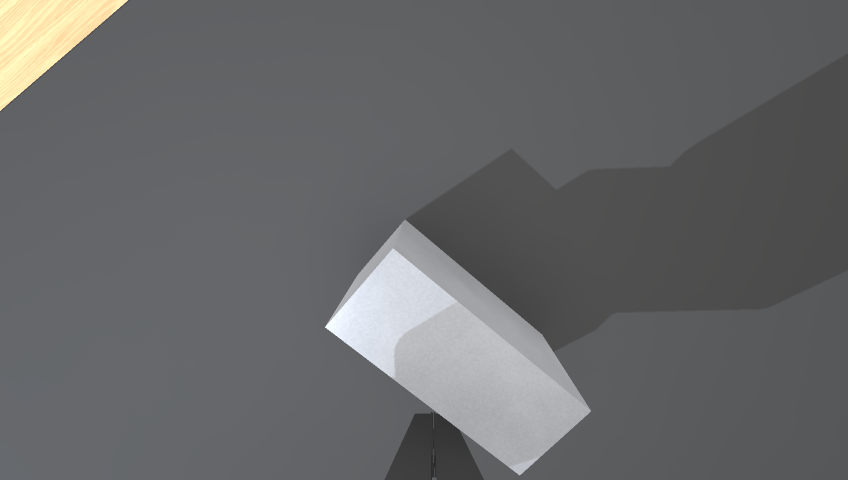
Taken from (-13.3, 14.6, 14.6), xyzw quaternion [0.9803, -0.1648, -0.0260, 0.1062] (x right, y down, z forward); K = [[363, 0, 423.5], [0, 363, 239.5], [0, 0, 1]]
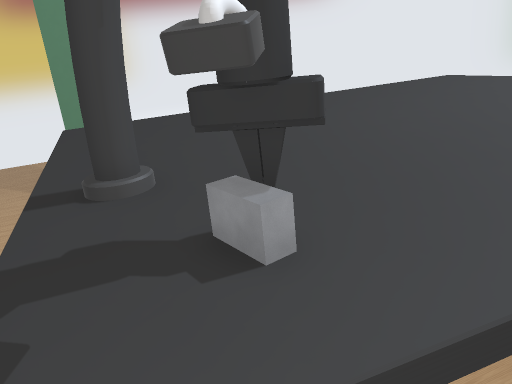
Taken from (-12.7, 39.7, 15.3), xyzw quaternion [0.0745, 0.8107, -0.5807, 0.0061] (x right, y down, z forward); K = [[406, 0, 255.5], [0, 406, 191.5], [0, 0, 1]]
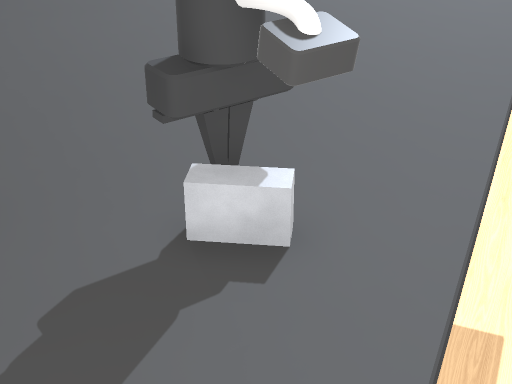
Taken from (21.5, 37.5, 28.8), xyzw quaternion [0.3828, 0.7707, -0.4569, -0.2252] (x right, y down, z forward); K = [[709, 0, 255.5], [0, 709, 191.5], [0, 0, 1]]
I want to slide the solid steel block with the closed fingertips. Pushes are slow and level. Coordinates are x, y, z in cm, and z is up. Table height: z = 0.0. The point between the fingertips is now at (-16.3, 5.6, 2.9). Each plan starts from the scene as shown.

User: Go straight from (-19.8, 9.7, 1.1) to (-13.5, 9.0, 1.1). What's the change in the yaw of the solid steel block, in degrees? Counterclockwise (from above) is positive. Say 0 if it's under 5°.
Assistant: -46

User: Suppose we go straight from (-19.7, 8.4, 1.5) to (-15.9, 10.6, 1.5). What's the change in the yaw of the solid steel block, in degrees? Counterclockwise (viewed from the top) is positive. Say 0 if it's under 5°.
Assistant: -32

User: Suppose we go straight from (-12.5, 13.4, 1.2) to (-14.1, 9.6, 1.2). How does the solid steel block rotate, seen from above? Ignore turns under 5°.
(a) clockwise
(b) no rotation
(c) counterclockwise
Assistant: c

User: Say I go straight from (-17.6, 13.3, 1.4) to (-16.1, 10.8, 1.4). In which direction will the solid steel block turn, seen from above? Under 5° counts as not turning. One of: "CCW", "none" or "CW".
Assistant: none
